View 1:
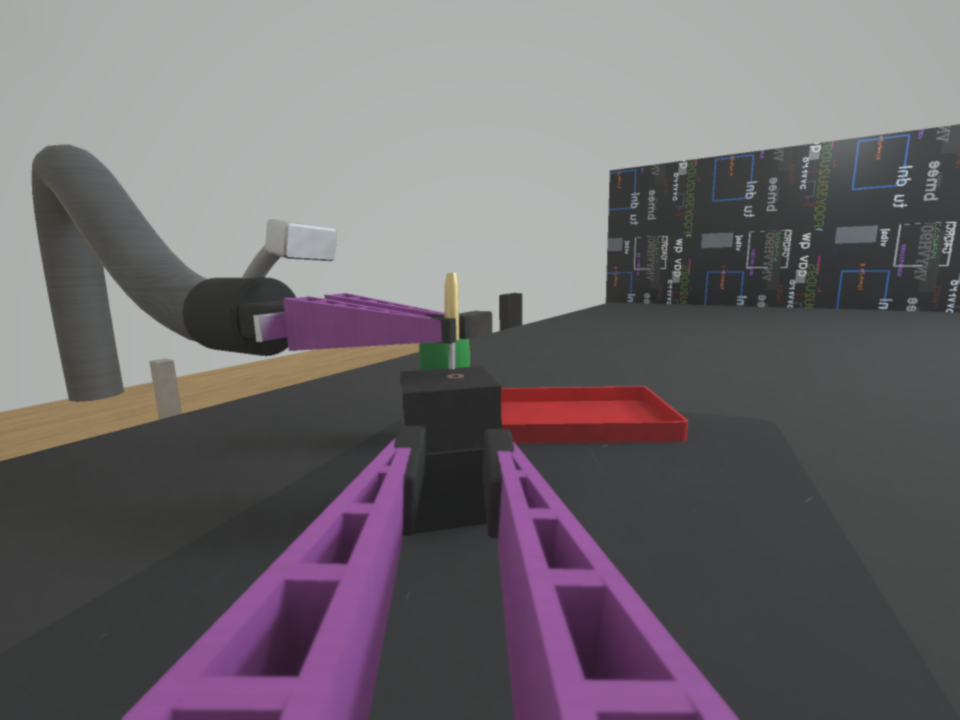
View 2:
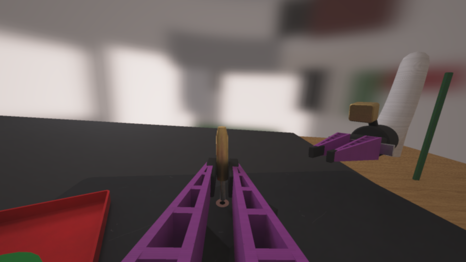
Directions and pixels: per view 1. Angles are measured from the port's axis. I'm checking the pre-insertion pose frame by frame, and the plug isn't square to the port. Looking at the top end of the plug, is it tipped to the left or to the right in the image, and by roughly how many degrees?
To the right, about 2°

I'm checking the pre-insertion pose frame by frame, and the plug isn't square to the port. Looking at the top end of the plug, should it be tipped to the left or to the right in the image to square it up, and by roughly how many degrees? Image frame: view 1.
To the left, about 2°

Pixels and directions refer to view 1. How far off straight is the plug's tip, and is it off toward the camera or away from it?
3°, toward the camera

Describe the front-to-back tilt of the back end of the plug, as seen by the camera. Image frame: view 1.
Leaning away from the camera

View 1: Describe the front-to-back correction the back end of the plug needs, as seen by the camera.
Leaning toward the camera

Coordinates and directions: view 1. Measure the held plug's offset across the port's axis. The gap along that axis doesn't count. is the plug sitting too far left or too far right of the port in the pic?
too far left
